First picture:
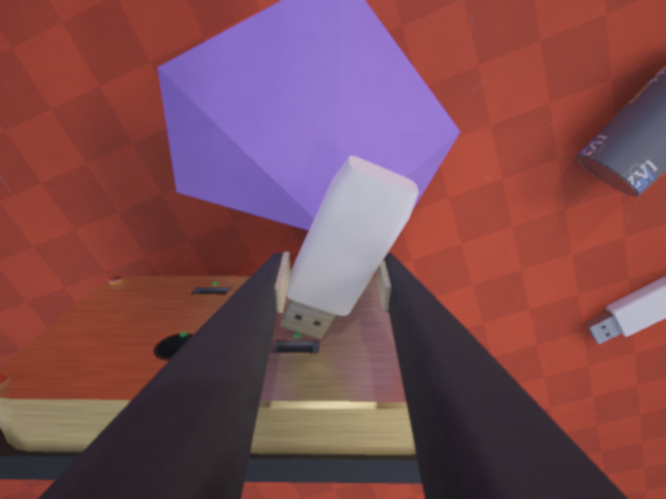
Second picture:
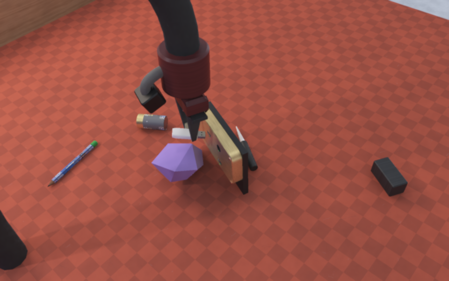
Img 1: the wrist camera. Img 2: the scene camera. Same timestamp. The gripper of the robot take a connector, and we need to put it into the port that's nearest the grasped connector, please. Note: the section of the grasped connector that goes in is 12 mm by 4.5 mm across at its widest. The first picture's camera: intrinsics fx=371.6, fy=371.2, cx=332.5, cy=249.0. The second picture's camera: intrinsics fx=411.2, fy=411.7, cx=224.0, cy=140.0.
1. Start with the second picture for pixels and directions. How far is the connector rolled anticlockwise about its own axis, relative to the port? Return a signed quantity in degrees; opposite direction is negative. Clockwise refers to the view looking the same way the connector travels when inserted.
1
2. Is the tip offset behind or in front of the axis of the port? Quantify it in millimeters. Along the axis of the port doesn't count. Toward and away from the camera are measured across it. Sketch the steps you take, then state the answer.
The second picture: tip at (205, 135), port at (209, 133)
The first picture: tip at (301, 327), port at (295, 346)
Let g be the gap along the axis, d the offset away from the second picture's camera, and s the offset downward in the second picture
s ≈ -0.4 mm
In the second picture it looks 6.0 mm out along the axis: 0.97 g + 0.25 d = 6.0
In the first picture it looks 1.9 mm across the axis (right is positive): 0.76 d - 0.65 s = 1.9
Solving: g = 5.6 mm, d = 2.2 mm
Answer: 2.2 mm behind
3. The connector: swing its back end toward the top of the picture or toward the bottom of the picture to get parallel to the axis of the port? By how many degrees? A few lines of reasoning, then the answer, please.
Tip at (205, 135)
30 mm back along its center line: (185, 133)
If it were straight, that would be at (187, 142)
The difference has a component of 8.5 px toward the top of the picture
At about 0.67 px/mm, that's 8.5 / 0.67 = 12.7 mm
Its back end leans asin(12.7 / 30) = 25° that way, so its tip points toward the bottom of the picture
Answer: 25° down
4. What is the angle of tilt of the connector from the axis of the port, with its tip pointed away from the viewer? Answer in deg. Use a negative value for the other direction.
-7
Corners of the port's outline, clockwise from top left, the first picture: (274, 341), (317, 341), (317, 352), (271, 352)
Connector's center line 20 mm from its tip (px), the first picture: (328, 276)
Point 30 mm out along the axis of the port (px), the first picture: (290, 247)
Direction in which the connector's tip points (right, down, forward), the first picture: [-0.38, 0.74, 0.55]
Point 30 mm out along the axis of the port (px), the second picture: (190, 141)
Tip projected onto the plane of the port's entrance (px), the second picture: (208, 133)
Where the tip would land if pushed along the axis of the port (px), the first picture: (302, 344)
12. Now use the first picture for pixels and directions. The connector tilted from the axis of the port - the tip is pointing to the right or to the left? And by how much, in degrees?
21° left
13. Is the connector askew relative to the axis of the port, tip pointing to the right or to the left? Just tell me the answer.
Left
